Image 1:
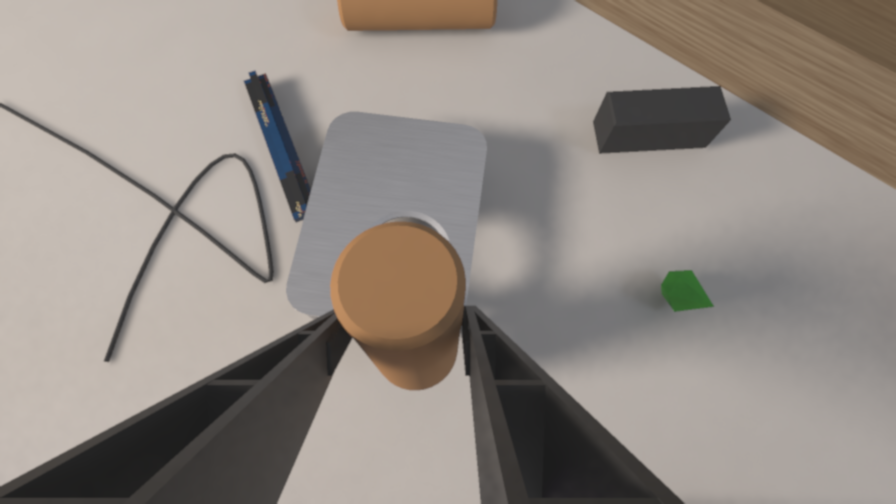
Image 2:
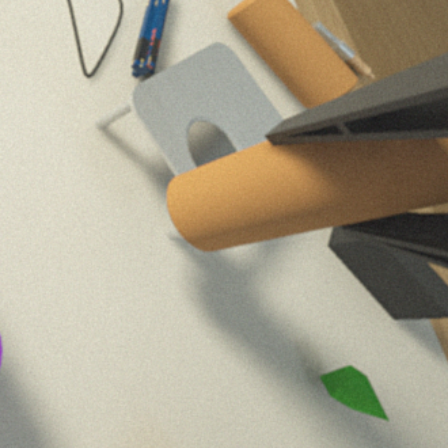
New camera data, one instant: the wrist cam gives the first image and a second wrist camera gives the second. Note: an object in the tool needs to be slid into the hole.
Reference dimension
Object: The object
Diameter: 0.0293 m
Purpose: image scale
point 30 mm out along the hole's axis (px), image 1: (397,221)

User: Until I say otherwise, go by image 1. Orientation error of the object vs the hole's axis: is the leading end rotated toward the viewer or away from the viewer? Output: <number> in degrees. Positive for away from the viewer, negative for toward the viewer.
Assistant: -1
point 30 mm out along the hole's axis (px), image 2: (291,124)
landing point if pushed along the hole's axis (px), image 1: (416,348)
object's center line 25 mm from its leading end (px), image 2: (257,193)
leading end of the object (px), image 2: (192,213)
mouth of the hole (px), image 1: (404,253)
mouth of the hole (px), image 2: (217,153)
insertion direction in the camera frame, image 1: [0.00, 0.35, 0.94]

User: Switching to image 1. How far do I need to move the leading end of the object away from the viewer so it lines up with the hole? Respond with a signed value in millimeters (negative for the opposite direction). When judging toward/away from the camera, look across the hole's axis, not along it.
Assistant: +36

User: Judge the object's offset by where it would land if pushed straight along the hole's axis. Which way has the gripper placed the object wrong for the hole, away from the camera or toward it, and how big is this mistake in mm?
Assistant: Toward the camera, 36 mm.
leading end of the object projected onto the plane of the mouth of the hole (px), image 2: (191,213)
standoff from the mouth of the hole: 1 mm
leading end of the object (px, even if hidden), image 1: (416,348)
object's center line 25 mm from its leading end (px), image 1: (412,332)

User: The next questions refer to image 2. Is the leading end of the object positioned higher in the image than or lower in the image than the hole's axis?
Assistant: lower

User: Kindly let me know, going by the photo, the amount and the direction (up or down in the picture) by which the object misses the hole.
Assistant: Down, 18 mm

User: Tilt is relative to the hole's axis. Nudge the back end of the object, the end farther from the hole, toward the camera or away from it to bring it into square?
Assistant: Toward the camera
